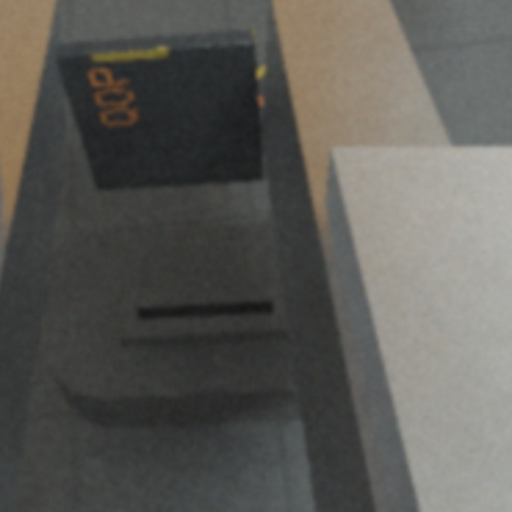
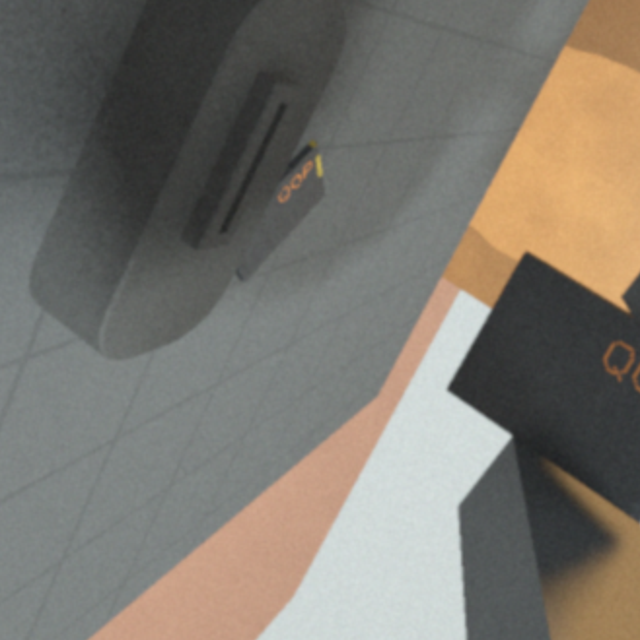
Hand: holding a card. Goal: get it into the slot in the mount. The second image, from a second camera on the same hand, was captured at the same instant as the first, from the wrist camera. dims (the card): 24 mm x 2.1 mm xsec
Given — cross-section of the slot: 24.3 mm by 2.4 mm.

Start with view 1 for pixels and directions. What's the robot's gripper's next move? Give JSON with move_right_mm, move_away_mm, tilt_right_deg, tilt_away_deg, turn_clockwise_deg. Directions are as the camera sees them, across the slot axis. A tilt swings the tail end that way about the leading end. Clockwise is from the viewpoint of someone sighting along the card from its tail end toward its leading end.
{"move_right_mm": 0.0, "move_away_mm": 0.1, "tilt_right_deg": 0, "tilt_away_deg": 0, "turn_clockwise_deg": 0}
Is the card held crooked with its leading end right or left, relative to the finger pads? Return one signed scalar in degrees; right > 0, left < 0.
6
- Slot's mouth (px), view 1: [205, 310]
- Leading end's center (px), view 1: [180, 180]
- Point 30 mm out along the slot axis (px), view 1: [189, 229]
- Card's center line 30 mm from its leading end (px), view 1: [155, 52]
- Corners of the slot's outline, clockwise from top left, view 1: [137, 307], [273, 300], [274, 313], [137, 320]
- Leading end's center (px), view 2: [485, 320]
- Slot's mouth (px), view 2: [252, 169]
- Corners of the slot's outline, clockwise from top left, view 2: [280, 102], [288, 103], [226, 232], [217, 234]
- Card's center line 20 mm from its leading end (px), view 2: [607, 399]
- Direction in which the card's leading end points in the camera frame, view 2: [-0.83, -0.49, 0.27]
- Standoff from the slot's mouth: 4.48 cm
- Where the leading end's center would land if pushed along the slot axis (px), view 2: [252, 169]
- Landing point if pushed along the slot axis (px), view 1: [205, 310]
